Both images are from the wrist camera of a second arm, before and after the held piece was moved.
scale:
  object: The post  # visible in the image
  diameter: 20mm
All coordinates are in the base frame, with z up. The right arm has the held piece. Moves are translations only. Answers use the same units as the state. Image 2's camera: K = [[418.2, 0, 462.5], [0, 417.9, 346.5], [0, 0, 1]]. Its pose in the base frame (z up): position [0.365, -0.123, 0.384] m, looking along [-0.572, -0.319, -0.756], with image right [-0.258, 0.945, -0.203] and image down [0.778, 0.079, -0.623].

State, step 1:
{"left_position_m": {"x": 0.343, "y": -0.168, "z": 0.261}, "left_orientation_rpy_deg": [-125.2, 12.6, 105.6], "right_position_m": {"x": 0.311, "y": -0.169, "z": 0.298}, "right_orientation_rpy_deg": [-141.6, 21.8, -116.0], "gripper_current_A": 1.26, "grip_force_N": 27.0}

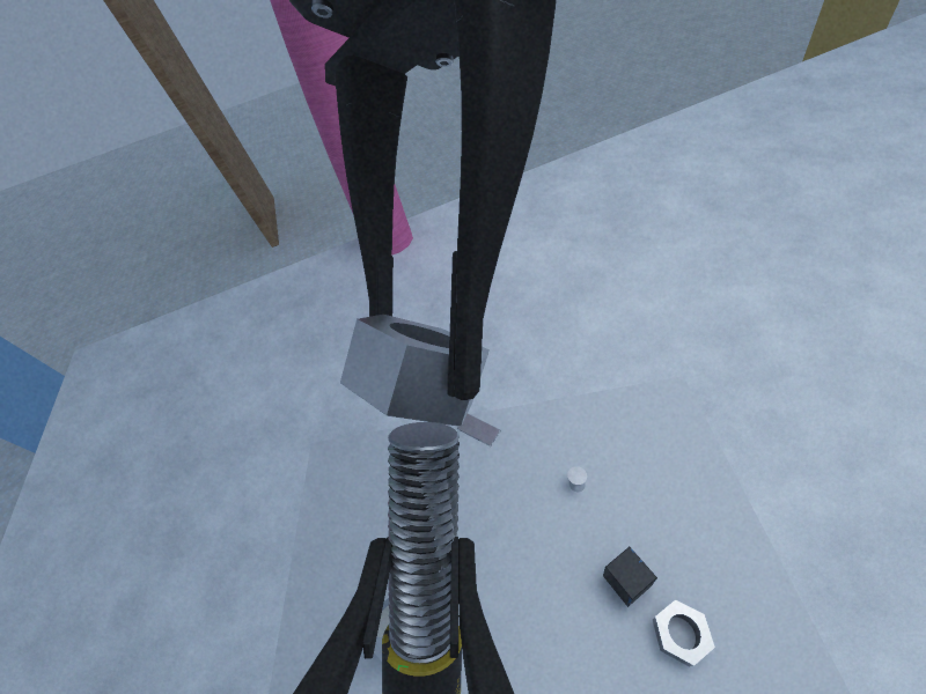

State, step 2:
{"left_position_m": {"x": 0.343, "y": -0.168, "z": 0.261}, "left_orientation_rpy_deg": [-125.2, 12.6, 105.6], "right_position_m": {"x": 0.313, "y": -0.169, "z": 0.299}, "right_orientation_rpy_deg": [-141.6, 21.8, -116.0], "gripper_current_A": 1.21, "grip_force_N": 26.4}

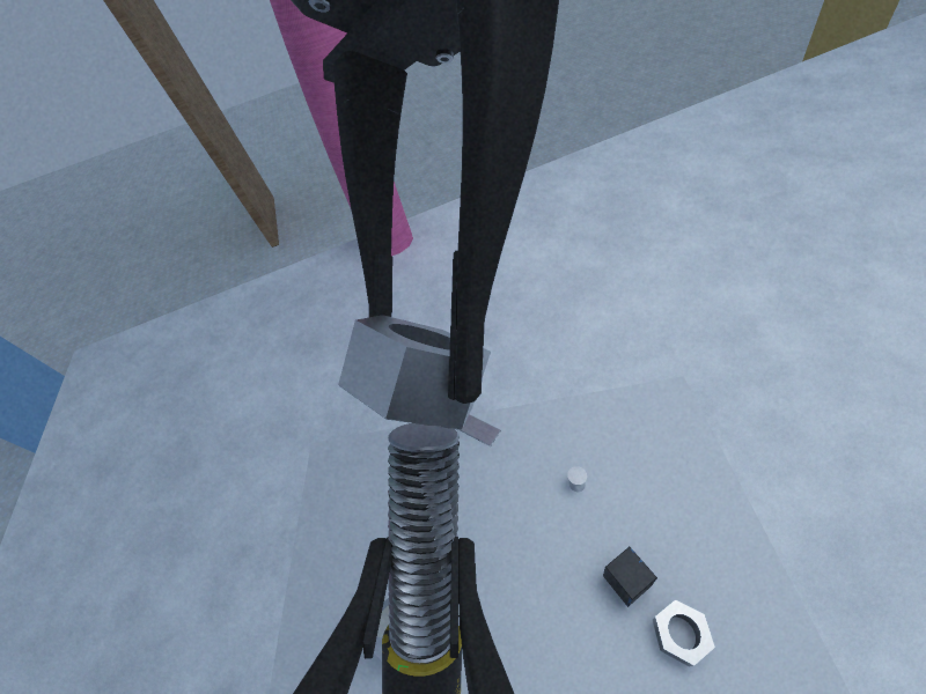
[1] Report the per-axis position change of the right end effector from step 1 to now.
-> {"x": 0.002, "y": 0.000, "z": 0.001}
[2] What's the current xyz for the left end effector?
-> {"x": 0.343, "y": -0.168, "z": 0.261}
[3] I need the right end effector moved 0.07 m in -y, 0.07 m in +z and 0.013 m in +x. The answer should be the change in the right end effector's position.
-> {"x": 0.013, "y": -0.070, "z": 0.070}
